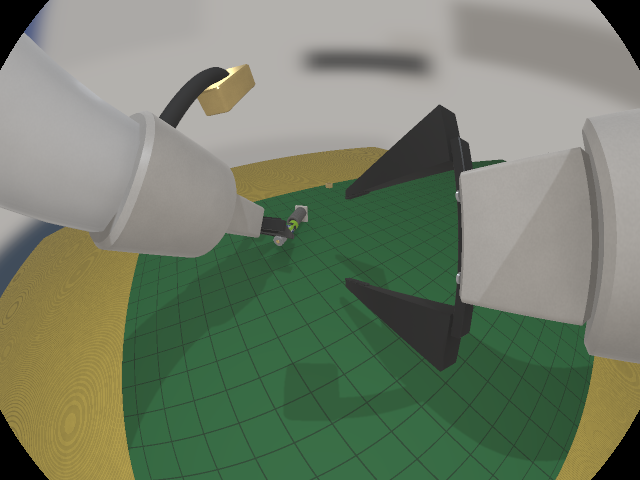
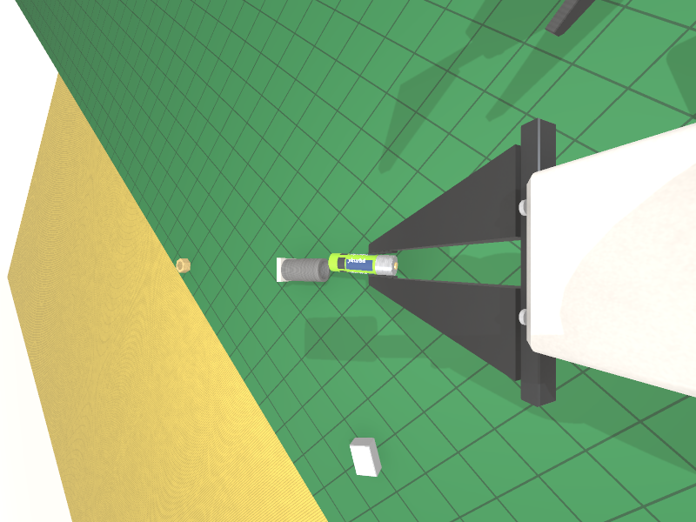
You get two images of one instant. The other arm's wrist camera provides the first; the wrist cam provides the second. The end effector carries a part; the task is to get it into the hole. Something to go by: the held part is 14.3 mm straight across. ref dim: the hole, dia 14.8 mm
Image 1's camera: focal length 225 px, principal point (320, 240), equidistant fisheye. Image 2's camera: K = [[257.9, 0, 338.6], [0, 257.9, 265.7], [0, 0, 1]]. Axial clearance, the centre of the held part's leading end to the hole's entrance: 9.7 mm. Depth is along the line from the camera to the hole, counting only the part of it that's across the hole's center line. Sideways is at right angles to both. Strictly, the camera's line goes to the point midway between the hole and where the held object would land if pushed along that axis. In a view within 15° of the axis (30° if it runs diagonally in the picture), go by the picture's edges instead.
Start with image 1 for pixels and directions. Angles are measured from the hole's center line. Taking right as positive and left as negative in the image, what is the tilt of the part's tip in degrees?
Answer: 3.5°
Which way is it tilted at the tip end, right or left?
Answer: right
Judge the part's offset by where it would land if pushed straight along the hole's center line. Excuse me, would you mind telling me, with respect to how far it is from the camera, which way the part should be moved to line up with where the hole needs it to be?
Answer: Farther from the camera
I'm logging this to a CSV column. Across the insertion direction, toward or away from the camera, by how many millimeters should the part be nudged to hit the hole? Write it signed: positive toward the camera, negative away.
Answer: -6.0
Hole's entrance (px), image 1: (292, 222)
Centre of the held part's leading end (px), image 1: (294, 224)
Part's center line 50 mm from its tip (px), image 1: (278, 241)
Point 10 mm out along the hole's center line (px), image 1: (290, 225)
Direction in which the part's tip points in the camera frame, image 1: [0.33, -0.50, 0.80]
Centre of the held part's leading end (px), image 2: (332, 262)
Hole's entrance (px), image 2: (324, 270)
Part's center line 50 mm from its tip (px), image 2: (394, 265)
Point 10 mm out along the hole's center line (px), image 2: (335, 270)
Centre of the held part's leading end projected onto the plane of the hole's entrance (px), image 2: (322, 262)
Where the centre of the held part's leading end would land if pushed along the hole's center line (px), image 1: (296, 221)
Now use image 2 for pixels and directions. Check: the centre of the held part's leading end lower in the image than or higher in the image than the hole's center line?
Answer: Higher
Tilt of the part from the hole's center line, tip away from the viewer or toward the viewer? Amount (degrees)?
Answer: Away, 1.3°
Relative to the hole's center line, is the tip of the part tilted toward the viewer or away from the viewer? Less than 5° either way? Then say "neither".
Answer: neither
